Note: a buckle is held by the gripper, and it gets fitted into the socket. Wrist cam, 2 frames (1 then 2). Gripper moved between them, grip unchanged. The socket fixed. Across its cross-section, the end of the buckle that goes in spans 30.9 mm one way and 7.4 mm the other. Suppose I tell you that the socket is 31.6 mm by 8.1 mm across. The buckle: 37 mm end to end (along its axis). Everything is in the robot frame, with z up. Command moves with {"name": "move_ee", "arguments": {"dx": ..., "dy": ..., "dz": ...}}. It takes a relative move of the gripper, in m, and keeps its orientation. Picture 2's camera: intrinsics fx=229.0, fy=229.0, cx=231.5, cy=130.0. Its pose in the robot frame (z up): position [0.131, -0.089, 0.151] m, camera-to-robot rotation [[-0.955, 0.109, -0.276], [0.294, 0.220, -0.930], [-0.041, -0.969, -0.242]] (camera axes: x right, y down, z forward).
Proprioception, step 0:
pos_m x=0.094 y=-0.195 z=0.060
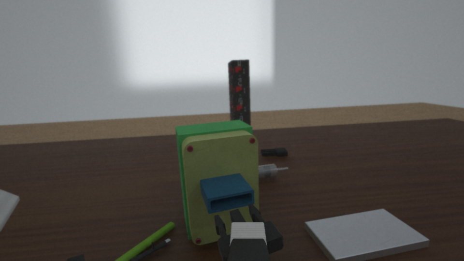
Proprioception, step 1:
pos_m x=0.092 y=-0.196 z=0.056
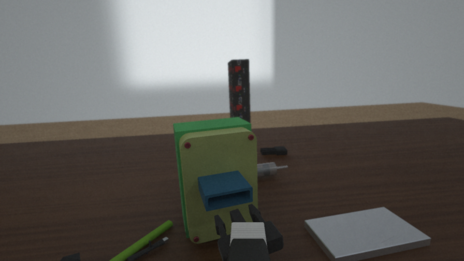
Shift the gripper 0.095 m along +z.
{"name": "move_ee", "arguments": {"dx": 0.000, "dy": 0.000, "dz": 0.095}}
